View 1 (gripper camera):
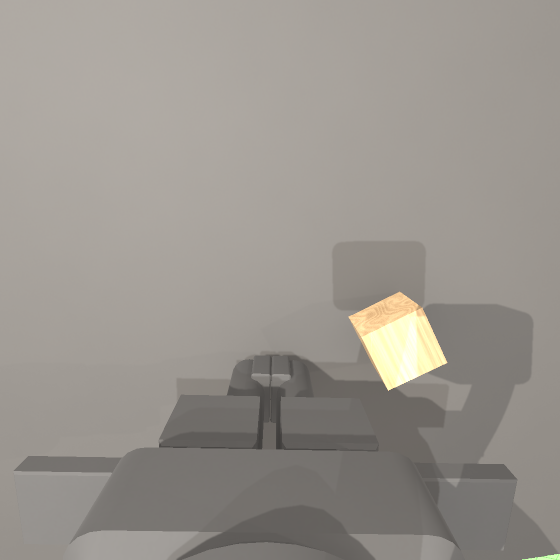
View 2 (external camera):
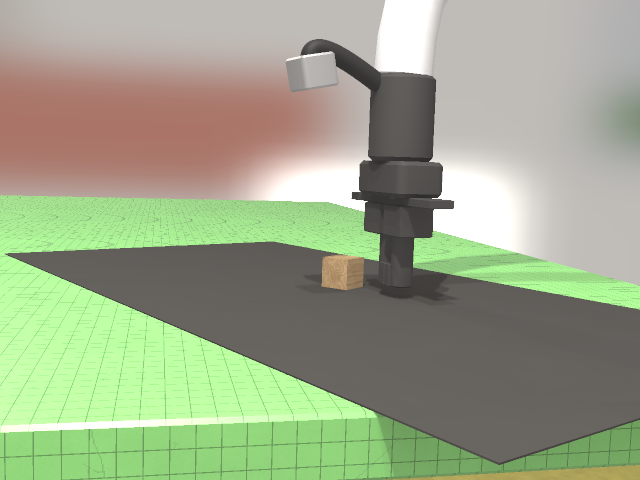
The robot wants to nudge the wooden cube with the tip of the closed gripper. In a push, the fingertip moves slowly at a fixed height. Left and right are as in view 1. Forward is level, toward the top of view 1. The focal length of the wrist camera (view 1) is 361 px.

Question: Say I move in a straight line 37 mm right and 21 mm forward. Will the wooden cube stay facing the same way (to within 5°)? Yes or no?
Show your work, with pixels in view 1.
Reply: The push goes from [271, 377] to [363, 328].
In view 1, it goes mostly right.
The center of mass is at [394, 338]. Projected to the push's height, it's at [391, 335].
The push's line passes above the center of mass.
Pushing right, above the center of mass, turns it clockwise.
Answer: No

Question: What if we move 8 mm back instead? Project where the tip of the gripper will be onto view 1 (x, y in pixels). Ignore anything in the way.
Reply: [271, 395]

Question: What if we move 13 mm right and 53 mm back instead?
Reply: [301, 487]

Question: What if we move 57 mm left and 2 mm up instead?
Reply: [130, 381]

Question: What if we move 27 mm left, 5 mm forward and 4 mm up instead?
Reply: [204, 370]
